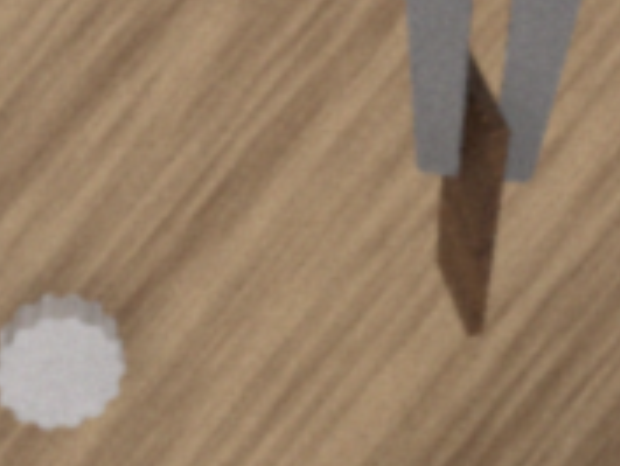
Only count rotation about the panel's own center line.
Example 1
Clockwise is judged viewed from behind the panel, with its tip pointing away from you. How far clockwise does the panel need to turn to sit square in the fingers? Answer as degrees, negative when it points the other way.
25.1

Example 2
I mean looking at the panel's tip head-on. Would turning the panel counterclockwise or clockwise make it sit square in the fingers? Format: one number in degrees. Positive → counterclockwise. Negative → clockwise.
25.1

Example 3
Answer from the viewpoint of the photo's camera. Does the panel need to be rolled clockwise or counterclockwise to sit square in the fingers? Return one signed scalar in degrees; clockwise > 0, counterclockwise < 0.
25.1

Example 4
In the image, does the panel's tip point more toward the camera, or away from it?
away
